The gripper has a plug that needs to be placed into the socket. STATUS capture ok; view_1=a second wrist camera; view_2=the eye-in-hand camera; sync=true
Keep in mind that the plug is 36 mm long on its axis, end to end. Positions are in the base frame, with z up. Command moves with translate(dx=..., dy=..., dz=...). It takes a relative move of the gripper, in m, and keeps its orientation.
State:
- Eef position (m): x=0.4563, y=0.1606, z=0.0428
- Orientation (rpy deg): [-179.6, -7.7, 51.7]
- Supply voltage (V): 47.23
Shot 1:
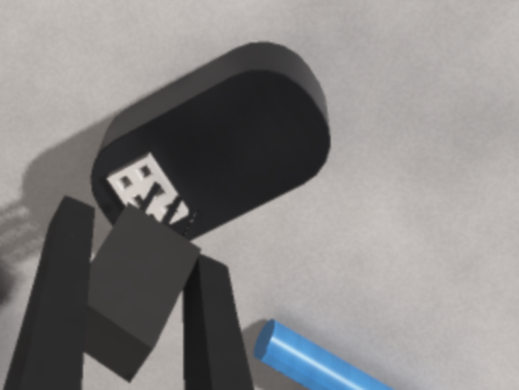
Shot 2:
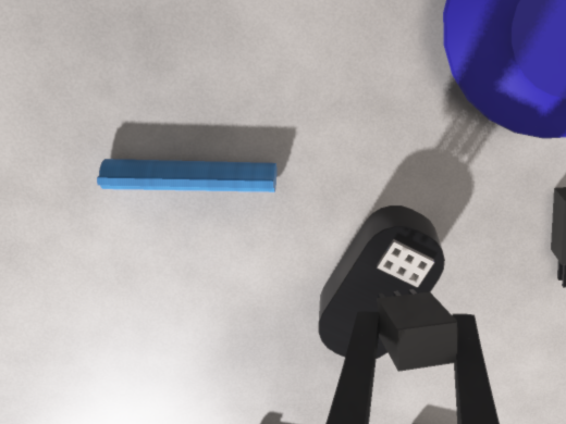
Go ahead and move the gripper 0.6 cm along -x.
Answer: translate(dx=-0.0060, dy=0.0000, dz=0.0000)
